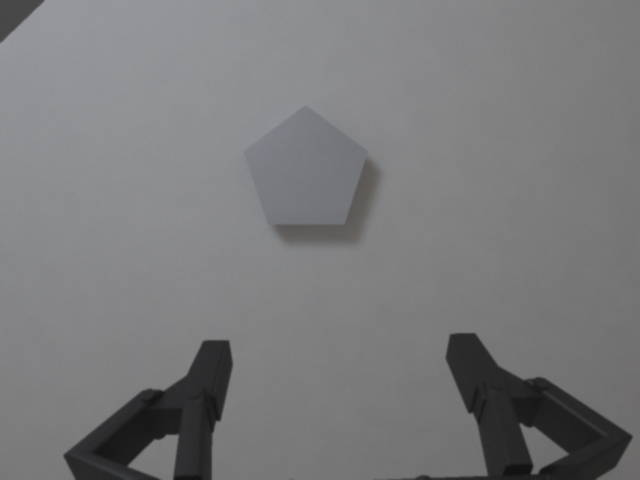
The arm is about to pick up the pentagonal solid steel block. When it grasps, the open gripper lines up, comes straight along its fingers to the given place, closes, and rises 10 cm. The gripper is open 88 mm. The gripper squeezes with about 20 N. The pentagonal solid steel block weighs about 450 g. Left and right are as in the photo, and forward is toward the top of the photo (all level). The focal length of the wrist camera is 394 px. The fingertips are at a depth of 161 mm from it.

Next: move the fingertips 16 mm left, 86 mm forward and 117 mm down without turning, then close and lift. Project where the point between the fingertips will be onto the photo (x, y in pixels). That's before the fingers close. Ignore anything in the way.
(305, 169)

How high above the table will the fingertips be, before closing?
10 mm

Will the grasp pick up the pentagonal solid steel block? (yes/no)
no
